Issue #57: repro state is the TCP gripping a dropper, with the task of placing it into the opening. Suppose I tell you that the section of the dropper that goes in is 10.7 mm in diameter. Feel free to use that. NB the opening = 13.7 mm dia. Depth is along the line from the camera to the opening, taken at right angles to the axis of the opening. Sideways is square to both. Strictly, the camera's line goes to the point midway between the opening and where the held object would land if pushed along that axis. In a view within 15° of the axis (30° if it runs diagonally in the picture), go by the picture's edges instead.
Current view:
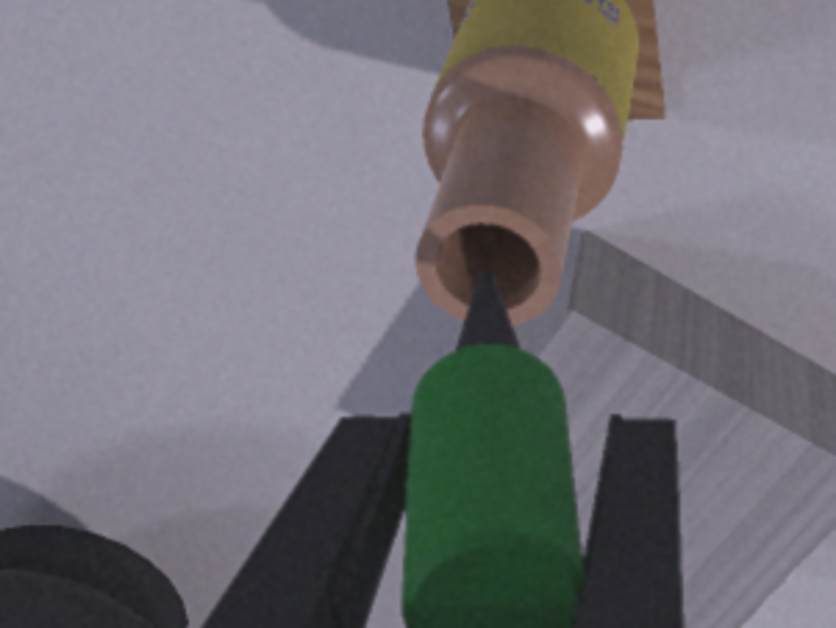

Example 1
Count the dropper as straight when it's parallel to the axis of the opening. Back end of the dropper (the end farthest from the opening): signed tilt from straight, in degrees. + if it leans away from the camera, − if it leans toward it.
-7°

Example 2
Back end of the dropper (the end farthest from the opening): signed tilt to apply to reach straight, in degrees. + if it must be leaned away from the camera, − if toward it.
7°

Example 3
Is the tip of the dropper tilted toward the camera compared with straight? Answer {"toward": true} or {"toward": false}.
{"toward": false}

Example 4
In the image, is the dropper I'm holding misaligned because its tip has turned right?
No
